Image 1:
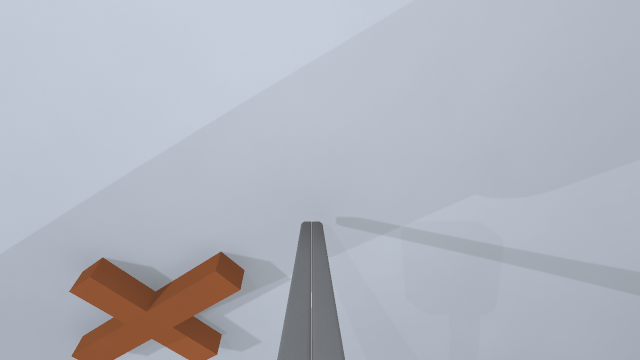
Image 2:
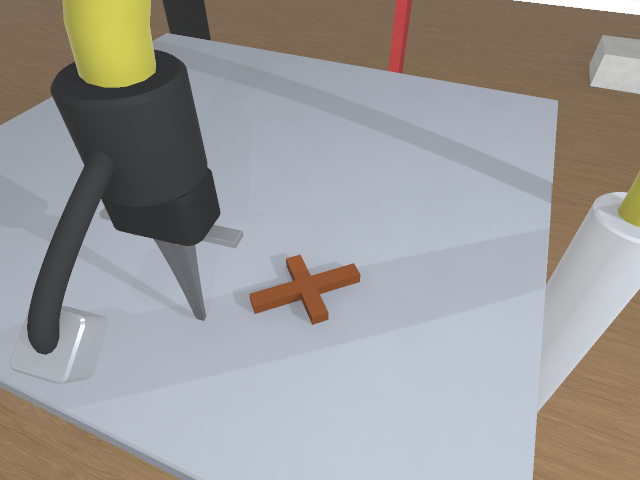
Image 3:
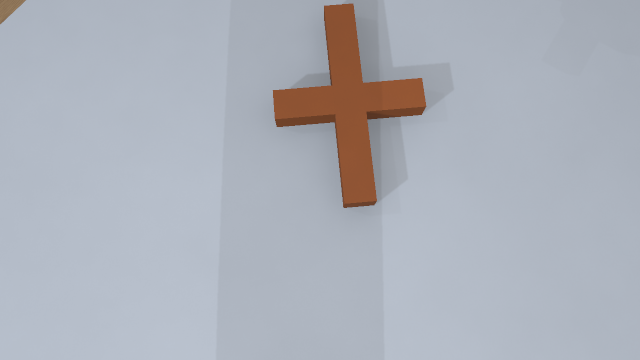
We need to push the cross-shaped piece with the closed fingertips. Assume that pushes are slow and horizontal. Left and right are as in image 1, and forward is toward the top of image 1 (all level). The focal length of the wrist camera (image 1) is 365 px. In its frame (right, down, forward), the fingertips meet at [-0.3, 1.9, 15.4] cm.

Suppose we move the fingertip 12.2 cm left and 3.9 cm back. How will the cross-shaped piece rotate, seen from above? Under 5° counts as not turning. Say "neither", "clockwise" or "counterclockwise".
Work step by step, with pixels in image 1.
The push goes from [311, 224] to [58, 288].
In image 1, it goes mostly left.
The center of mass is at [153, 315].
The push's line passes above the center of mass.
Pushing left, above the center of mass, turns it counterclockwise.
Answer: counterclockwise

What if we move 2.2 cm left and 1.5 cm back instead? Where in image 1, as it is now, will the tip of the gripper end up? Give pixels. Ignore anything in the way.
[263, 250]

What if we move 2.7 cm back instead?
[312, 268]
